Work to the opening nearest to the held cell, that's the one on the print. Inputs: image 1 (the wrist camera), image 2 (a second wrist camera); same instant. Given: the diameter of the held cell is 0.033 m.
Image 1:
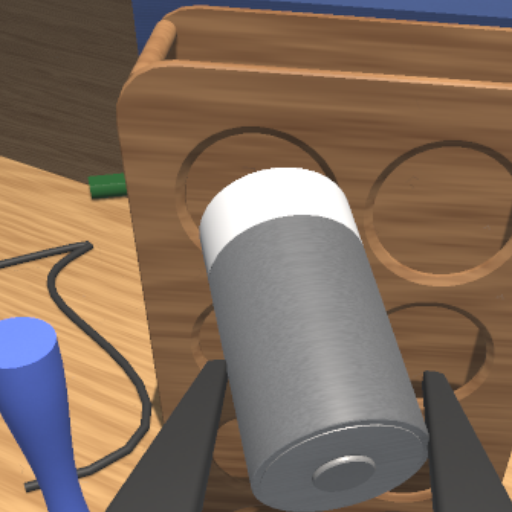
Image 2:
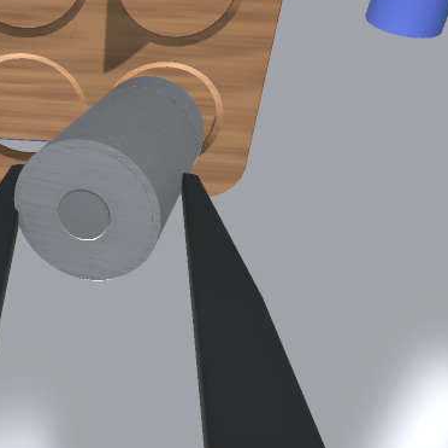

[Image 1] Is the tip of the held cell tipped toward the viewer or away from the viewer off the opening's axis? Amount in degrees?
toward, 10°

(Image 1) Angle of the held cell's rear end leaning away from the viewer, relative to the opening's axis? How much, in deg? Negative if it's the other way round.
+10

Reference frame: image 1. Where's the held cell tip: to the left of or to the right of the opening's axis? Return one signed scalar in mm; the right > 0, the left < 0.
+4.3

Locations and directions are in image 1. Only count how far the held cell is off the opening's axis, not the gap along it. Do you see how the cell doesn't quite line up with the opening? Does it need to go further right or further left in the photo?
It needs to go further left.

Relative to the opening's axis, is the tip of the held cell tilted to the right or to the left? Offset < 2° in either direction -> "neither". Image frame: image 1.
left
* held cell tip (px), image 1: x=275, y=226
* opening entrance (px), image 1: x=259, y=206
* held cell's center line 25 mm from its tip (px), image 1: x=300, y=315
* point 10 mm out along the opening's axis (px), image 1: x=254, y=231
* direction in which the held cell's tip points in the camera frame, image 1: [-0.25, -0.83, 0.50]
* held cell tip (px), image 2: x=149, y=130
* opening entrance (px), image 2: x=162, y=118
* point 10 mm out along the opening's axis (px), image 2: x=164, y=135
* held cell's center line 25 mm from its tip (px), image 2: x=128, y=158
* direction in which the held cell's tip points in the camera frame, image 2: [0.26, -0.40, 0.88]
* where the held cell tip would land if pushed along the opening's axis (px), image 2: x=148, y=117
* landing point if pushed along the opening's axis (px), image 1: x=278, y=207

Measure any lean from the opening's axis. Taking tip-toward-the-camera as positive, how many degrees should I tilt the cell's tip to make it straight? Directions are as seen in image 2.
15 degrees

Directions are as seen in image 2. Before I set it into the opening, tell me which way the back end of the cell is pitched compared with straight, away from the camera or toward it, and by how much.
Toward the camera by 15°

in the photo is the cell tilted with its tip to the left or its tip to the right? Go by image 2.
right
